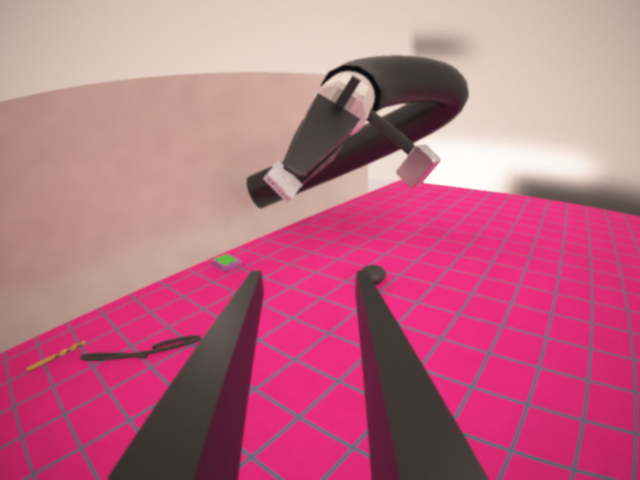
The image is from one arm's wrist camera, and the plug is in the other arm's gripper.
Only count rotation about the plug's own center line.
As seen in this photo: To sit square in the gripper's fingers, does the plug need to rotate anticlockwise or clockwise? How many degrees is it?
anticlockwise, 18°

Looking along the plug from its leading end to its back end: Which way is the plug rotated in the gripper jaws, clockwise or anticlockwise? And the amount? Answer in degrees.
clockwise, 18°

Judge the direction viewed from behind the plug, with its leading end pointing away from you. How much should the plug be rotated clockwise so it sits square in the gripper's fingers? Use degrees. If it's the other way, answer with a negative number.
18

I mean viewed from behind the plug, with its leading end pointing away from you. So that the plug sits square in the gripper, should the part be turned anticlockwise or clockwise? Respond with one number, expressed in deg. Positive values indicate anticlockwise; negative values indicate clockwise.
-18
